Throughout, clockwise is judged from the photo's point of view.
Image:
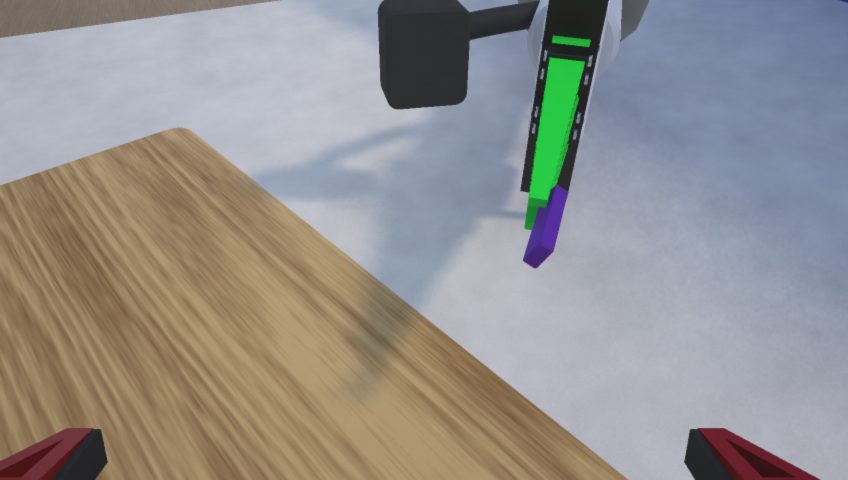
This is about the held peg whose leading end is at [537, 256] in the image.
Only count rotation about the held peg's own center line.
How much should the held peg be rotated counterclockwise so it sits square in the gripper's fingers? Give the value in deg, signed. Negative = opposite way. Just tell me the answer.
+27
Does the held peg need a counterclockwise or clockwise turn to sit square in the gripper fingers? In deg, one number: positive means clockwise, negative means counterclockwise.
-27
